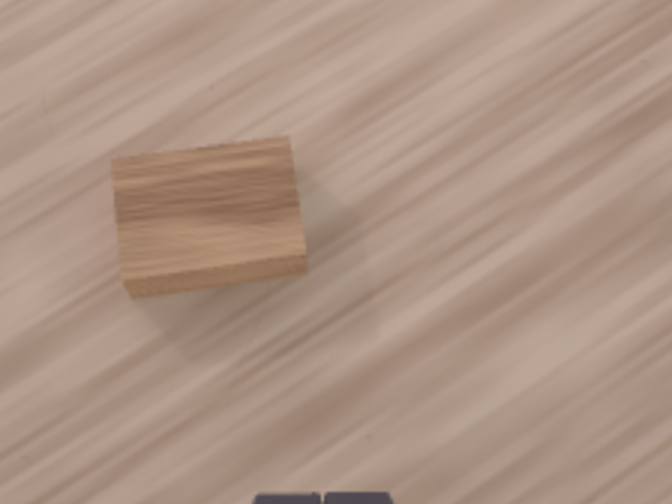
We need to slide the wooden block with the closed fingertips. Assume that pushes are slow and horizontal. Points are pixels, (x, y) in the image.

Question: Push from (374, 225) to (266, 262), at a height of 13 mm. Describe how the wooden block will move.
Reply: It slides, and turns clockwise by about 20° (seen from above).
